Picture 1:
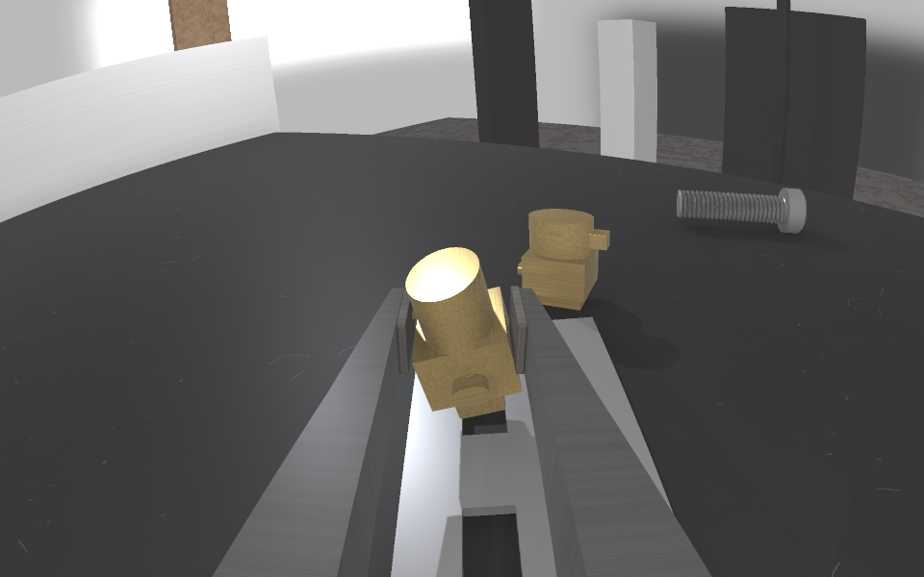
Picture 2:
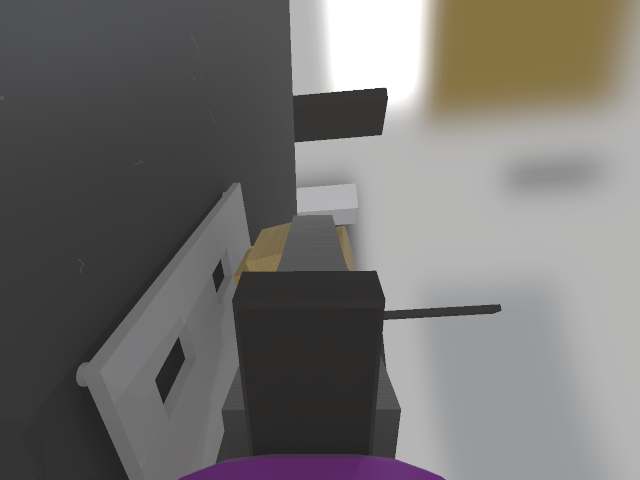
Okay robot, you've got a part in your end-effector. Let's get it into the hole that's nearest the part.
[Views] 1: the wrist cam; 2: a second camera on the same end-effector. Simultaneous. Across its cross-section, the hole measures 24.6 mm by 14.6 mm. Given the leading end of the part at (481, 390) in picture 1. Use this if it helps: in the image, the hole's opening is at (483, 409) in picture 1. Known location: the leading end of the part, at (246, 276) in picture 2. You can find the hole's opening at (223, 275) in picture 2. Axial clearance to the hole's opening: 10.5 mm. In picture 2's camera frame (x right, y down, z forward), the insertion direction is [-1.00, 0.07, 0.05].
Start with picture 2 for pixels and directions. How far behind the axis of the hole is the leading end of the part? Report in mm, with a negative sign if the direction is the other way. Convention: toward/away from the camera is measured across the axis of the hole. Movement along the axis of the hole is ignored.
-2
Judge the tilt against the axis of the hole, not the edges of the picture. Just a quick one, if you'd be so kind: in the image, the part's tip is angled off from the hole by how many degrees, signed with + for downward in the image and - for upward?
+8°
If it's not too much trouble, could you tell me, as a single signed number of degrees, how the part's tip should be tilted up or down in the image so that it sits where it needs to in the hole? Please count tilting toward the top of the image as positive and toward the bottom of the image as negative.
+8°
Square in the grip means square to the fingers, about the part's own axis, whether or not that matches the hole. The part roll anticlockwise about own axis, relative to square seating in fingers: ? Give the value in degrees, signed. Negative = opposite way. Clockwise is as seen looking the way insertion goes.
1
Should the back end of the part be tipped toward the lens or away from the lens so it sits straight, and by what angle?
Away from the lens, 8°
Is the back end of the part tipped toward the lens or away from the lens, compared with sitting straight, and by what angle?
Toward the lens, 8°
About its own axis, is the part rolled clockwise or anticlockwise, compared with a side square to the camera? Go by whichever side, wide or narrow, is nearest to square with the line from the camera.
anticlockwise
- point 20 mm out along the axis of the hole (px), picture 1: (480, 360)
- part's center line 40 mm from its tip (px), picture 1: (446, 284)
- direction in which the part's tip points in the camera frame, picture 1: [0.27, 0.84, 0.47]
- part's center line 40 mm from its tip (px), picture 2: (339, 256)
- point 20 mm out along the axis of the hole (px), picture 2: (269, 272)
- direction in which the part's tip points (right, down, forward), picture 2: [-0.96, 0.22, 0.18]
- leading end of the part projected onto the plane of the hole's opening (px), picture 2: (221, 278)
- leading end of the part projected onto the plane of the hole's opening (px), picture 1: (483, 415)
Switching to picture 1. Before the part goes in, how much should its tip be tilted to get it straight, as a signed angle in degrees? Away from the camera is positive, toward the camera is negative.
-3°
